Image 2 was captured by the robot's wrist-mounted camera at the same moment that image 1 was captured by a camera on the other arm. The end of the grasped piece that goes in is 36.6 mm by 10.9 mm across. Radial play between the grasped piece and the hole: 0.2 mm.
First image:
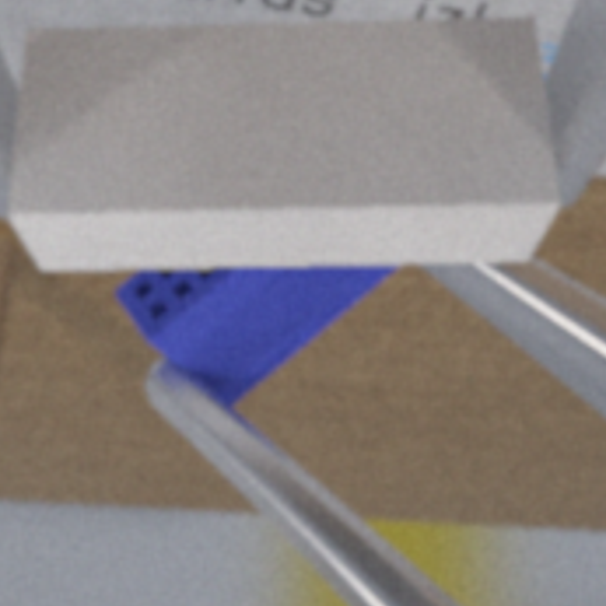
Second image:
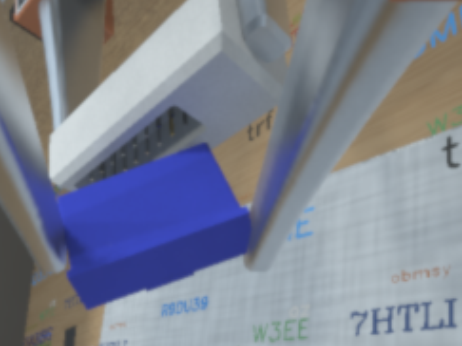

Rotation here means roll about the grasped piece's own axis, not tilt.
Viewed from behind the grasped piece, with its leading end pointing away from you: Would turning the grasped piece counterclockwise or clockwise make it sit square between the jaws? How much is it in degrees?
14 degrees clockwise
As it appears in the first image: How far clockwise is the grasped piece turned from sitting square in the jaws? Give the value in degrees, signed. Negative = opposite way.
14
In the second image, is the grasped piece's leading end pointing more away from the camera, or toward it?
Away
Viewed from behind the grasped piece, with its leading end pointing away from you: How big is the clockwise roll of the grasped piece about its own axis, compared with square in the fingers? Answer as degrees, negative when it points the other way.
-14
